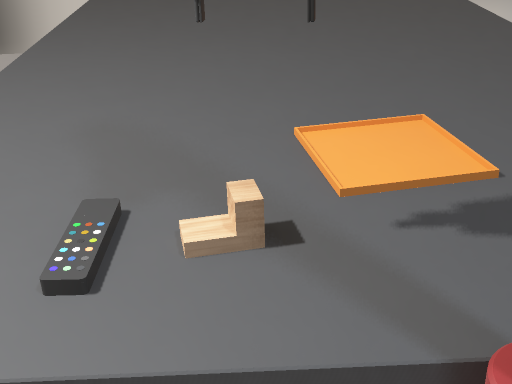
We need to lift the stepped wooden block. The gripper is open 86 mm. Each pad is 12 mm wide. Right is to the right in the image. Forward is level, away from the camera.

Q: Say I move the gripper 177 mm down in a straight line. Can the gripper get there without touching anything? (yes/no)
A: yes
